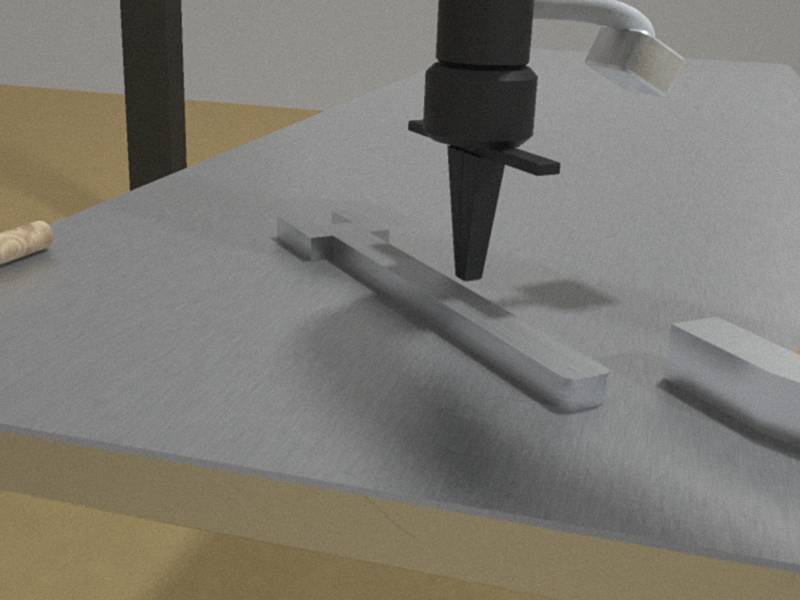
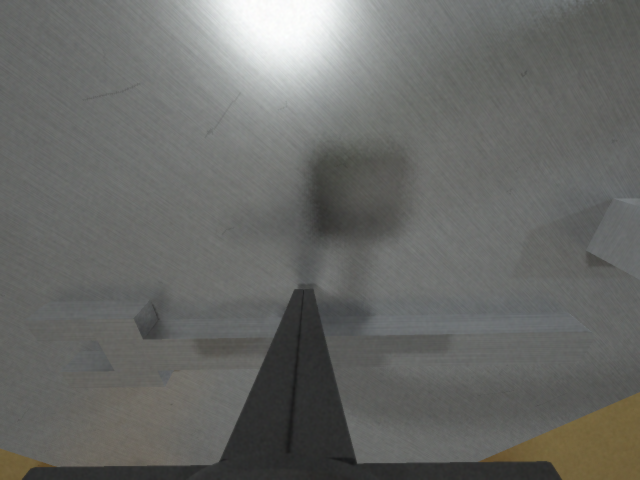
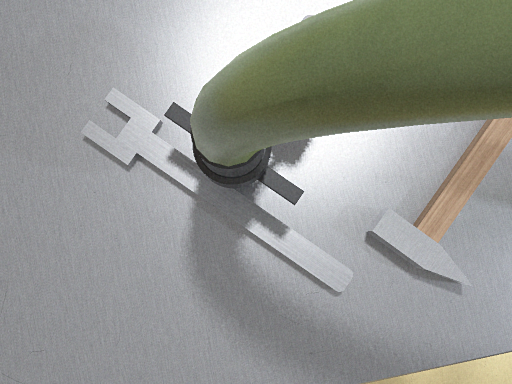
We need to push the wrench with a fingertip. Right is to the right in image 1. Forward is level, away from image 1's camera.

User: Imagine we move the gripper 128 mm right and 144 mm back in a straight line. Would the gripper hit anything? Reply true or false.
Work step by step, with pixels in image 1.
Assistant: Path of the gripper's tip: (468, 278) to (797, 397)
Height above the table: 7 mm to 7 mm
After 133 mm, a finger hits the hammer at (682, 322).
Answer: true
